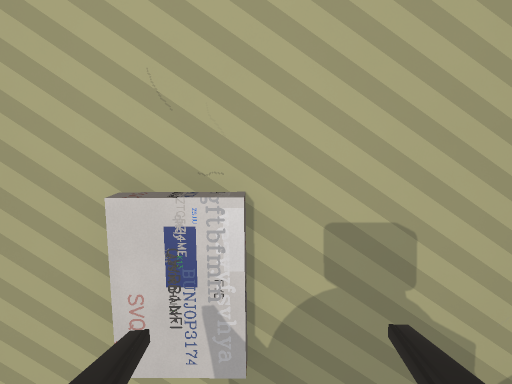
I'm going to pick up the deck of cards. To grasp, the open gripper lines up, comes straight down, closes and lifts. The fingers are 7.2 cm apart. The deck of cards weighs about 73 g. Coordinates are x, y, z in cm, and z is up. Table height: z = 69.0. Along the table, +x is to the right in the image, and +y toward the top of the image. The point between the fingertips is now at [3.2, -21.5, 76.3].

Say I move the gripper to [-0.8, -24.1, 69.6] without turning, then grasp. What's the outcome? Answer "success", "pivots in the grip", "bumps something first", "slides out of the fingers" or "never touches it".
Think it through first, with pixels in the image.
Open fingertips: [111, 314] and [257, 311]
Their height above the table: 0.6 cm
Way in: clear.
The fingers overlap it by 1.1 cm from their tips.
Width at the pads: 6.0 cm
Once gripped, the pads press on it head-on.
Weight: about 73 g
Center of mass: [181, 283], 1.6 cm horizontally from the middle of where it's gripped
The pads can hold that.
Answer: success

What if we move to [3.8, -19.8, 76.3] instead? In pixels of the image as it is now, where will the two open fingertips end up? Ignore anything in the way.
[169, 282] and [412, 276]

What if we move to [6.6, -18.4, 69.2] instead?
[262, 197] and [414, 193]

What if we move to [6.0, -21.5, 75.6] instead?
[244, 325] and [471, 320]

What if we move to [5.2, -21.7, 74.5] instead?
[222, 315] and [429, 311]
